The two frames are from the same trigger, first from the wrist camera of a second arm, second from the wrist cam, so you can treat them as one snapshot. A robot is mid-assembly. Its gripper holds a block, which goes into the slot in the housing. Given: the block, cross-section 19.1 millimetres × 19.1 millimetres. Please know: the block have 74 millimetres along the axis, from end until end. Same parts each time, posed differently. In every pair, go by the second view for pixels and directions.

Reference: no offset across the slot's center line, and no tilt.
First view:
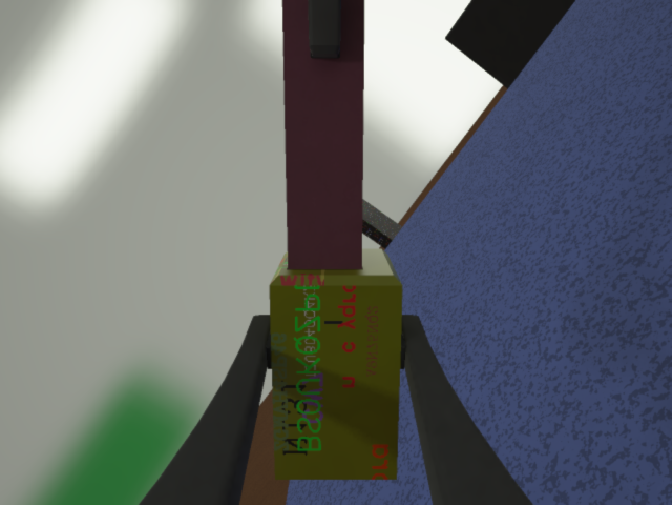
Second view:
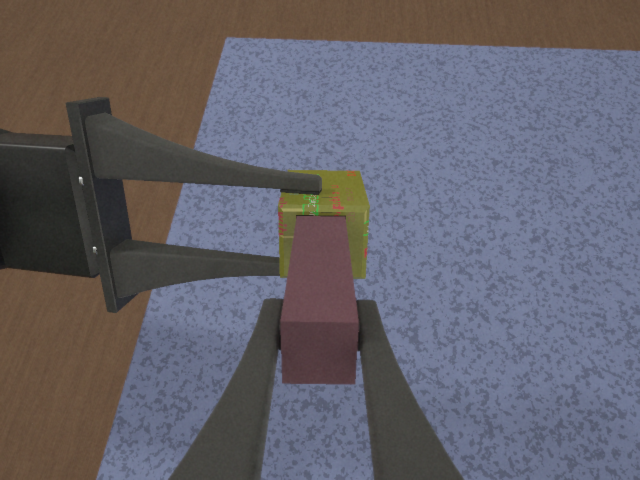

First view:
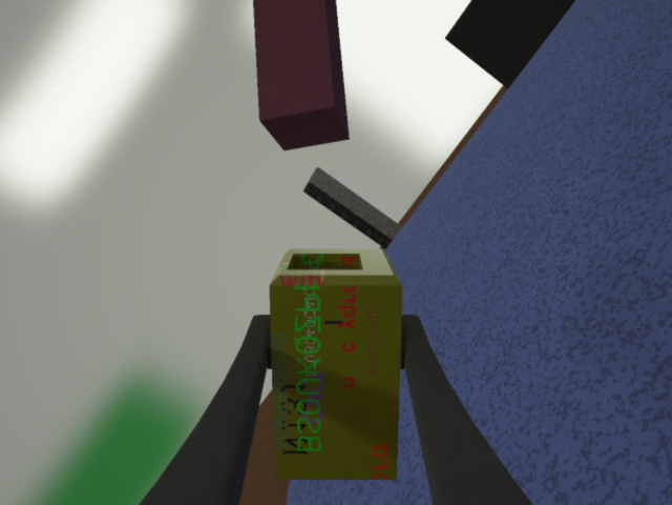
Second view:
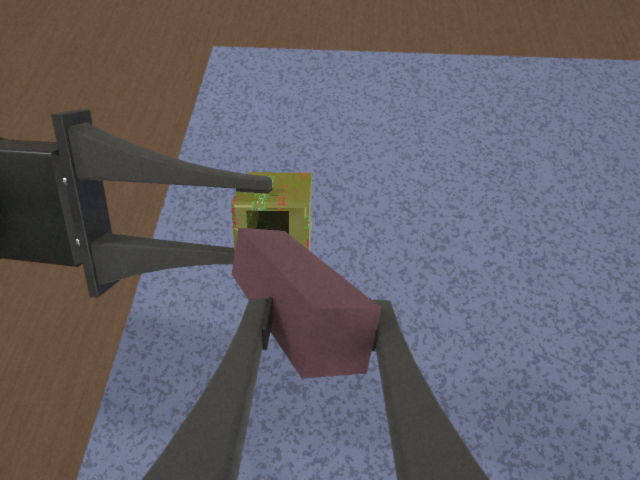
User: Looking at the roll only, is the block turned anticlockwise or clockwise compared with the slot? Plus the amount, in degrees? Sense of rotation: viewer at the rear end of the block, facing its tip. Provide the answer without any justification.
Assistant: clockwise, 12°
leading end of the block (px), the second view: (258, 252)
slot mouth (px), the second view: (268, 230)
